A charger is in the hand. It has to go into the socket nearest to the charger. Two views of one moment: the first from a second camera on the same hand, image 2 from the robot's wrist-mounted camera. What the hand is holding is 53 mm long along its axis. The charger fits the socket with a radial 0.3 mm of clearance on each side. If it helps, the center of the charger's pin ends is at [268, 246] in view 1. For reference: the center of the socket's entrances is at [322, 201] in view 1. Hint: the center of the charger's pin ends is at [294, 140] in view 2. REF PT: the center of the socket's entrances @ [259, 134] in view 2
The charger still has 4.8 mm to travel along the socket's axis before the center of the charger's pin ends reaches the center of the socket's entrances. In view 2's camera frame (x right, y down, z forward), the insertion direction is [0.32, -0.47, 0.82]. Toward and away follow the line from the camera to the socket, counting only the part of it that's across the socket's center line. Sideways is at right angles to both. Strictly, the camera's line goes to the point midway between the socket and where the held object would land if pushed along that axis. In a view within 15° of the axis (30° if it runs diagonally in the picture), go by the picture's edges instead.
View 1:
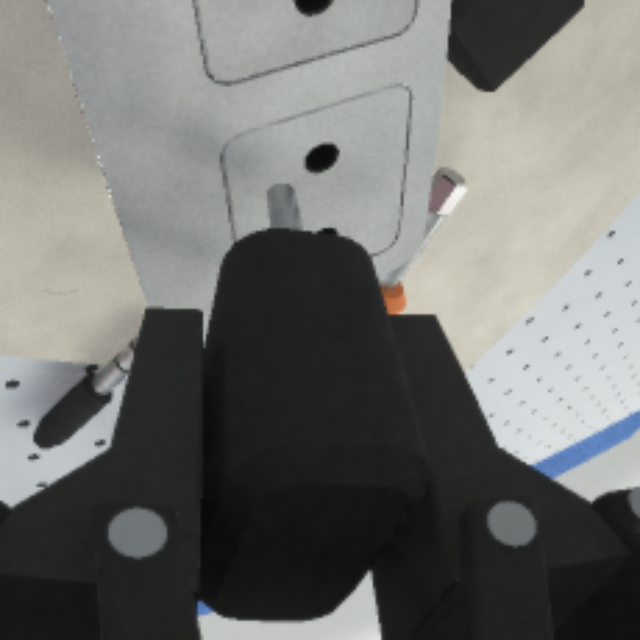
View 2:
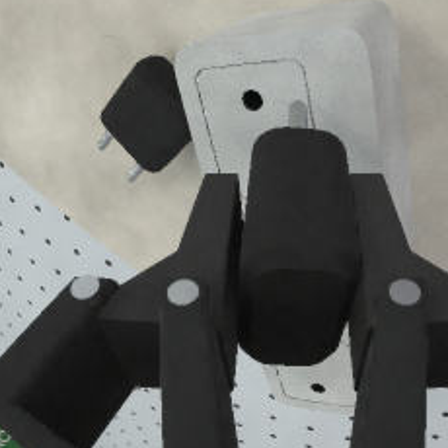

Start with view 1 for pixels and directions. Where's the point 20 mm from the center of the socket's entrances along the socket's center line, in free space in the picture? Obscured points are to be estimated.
[381, 294]
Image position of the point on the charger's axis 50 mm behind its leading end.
[299, 541]
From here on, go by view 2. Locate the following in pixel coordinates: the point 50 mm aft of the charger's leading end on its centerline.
[294, 311]
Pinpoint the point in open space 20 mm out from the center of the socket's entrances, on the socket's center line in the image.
[226, 169]
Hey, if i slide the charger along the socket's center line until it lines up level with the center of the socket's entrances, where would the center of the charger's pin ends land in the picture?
[300, 132]
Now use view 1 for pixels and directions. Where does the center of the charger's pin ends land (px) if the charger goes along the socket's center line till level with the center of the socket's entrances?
[257, 225]
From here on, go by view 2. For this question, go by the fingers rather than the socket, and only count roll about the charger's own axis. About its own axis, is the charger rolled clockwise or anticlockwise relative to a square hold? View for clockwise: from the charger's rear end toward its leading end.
clockwise
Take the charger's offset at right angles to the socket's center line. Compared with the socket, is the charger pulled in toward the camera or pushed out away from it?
Pulled in
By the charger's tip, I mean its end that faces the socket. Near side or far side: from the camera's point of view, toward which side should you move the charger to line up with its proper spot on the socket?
Far side
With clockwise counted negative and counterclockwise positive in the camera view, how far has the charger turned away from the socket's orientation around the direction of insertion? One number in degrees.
-18°
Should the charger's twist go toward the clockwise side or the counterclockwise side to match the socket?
counterclockwise
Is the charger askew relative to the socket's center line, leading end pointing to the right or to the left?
left
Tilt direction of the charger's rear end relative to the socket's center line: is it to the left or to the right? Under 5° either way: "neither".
right
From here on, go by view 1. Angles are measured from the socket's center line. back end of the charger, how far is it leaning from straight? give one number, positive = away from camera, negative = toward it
-18°
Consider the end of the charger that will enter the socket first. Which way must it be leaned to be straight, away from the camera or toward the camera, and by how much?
Toward the camera, 18°
